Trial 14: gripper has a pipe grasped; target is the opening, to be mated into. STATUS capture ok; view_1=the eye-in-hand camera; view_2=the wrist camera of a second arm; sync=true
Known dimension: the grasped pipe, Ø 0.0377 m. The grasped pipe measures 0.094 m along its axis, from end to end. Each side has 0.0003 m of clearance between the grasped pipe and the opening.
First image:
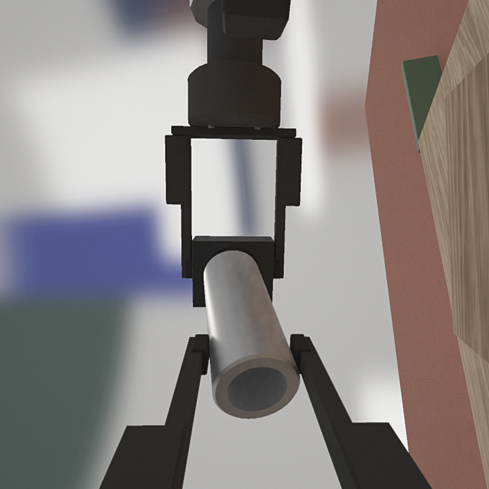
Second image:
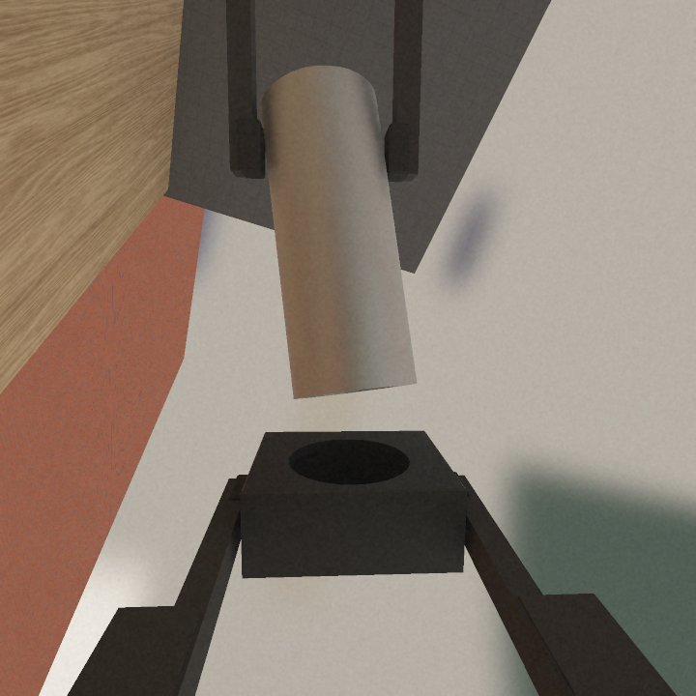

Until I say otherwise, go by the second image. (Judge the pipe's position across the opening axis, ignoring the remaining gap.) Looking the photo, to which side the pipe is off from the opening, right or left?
Right
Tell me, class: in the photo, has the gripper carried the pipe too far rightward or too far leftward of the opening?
It has carried it too far rightward.
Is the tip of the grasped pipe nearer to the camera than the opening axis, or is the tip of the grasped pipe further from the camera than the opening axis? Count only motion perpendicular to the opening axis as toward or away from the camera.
Nearer
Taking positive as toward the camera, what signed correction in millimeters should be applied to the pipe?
-4 mm
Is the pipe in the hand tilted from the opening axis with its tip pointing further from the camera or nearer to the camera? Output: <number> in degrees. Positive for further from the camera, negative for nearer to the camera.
-14
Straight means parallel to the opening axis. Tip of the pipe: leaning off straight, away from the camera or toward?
Toward
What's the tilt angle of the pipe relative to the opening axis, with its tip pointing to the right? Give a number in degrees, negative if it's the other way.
8
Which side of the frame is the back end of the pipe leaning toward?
Left
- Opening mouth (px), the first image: (233, 271)
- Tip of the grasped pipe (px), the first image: (231, 275)
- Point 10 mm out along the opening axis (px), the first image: (233, 275)
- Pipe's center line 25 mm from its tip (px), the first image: (236, 296)
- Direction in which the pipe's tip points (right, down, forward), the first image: [-0.15, -0.42, 0.89]
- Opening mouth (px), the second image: (349, 459)
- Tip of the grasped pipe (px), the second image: (355, 391)
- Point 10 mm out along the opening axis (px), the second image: (349, 428)
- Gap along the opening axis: 23 mm
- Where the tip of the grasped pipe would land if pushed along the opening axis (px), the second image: (354, 463)
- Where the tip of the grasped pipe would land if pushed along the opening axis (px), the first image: (231, 266)
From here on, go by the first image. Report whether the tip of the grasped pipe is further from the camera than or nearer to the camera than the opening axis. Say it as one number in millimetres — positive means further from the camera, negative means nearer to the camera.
-4
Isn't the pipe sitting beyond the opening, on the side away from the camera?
No
